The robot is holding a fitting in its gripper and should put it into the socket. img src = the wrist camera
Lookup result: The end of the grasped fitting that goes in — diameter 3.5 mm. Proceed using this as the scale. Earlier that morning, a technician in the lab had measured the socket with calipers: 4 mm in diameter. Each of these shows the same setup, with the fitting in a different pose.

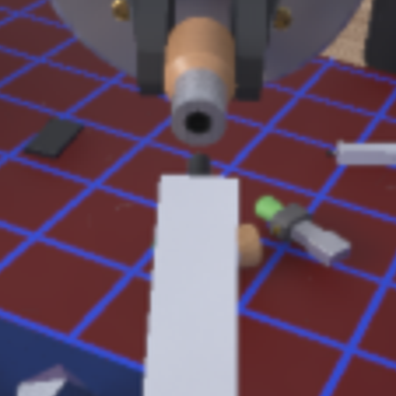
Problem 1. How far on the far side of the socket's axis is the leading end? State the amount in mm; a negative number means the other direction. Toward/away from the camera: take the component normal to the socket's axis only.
-3.2
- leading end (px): (200, 162)
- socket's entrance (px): (198, 123)
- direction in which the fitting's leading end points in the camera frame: [-0.01, -0.79, 0.61]

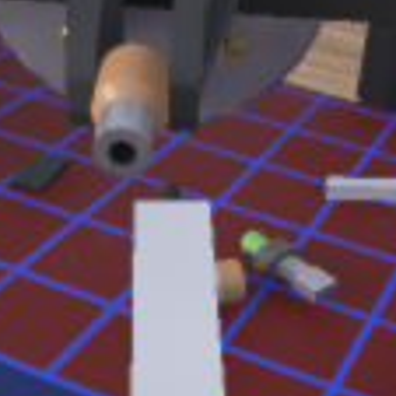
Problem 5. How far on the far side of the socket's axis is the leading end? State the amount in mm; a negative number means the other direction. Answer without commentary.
1.8
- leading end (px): (170, 192)
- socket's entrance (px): (122, 153)
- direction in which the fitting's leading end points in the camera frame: [-0.09, -0.72, 0.69]

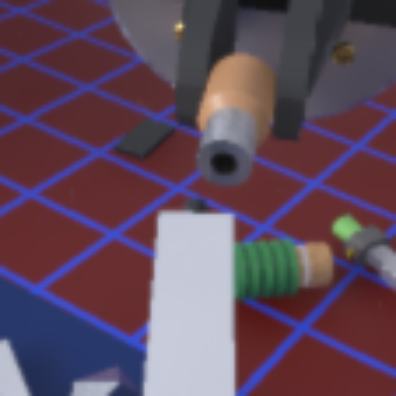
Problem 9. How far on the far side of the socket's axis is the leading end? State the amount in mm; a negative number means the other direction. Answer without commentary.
2.5
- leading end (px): (196, 206)
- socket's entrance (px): (224, 163)
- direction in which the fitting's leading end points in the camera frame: [-0.03, -0.68, 0.73]

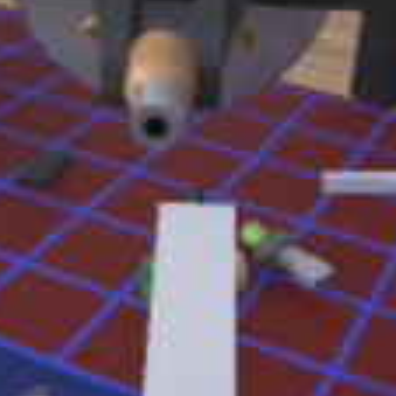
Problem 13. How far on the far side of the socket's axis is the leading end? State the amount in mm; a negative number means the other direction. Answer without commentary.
-1.3
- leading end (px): (197, 196)
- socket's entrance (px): (155, 127)
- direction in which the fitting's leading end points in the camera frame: [-0.03, -0.71, 0.70]

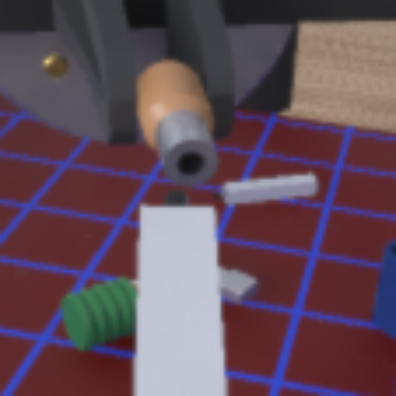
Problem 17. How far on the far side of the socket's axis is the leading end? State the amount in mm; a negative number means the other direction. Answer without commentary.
-0.8
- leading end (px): (176, 198)
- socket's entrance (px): (190, 163)
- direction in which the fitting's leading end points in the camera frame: [-0.08, -0.70, 0.71]

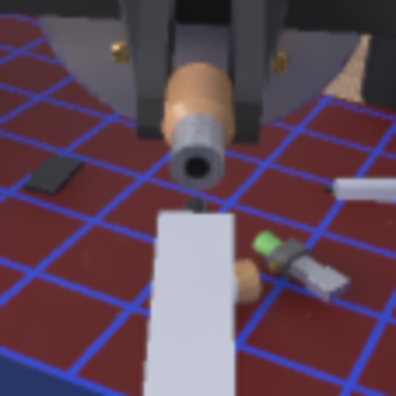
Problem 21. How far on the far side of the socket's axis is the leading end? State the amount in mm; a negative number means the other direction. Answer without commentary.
0.0
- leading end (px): (196, 206)
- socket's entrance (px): (197, 168)
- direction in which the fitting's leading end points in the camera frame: [-0.03, -0.68, 0.73]
